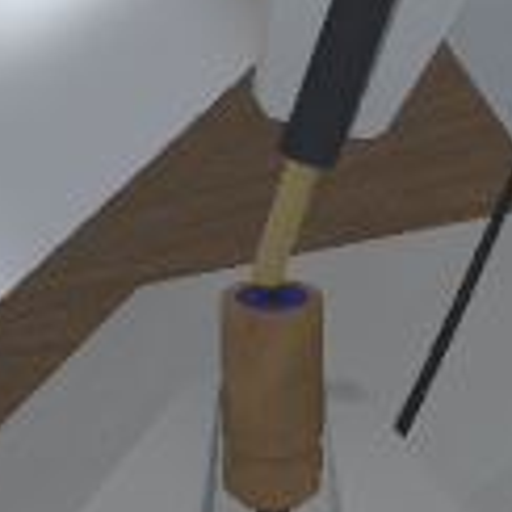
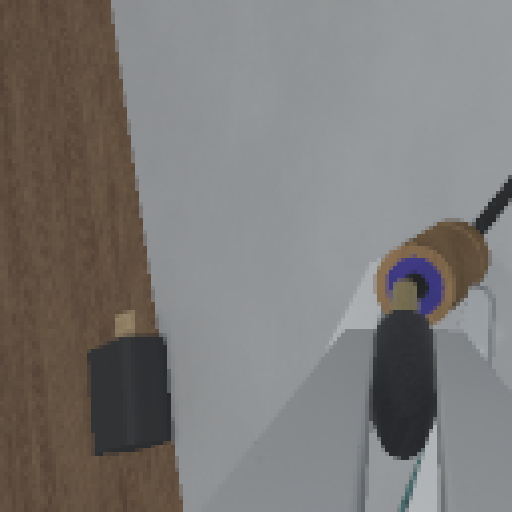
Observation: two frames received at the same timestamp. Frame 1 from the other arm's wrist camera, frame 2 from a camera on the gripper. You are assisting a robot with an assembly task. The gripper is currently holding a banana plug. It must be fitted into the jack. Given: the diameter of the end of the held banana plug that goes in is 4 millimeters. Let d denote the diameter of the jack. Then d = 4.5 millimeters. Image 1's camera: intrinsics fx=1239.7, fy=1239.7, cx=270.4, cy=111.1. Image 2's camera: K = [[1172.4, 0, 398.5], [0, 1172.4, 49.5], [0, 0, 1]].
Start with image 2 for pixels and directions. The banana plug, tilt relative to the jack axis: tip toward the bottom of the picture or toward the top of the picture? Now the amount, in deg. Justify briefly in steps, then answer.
Tip at (404, 289)
30 mm back along its center line: (403, 372)
If it were straight, that would be at (341, 337)
The difference has a component of 33.4 px toward the bottom of the picture
At about 7.63 px/mm, that's 33.4 / 7.63 = 4.4 mm
Its tail end leans asin(4.4 / 30) = 8° that way, so its tip points toward the top of the picture
=> 8° up

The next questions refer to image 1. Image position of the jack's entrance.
(271, 296)

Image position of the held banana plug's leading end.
(264, 282)

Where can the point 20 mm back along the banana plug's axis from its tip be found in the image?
(311, 140)

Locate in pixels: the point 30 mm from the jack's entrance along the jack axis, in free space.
(271, 66)

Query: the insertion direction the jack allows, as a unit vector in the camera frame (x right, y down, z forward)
[0.00, 0.98, 0.22]

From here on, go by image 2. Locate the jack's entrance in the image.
(414, 286)

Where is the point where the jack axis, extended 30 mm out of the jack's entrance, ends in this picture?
(353, 333)

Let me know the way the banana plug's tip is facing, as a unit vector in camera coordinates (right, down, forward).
[0.01, -0.16, 0.99]

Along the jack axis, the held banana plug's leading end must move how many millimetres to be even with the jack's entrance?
2.1 mm

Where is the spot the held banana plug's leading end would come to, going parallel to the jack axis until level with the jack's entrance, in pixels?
(408, 286)

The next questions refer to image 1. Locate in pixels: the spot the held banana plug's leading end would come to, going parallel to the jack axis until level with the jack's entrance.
(264, 297)

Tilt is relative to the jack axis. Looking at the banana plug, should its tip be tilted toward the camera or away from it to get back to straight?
toward
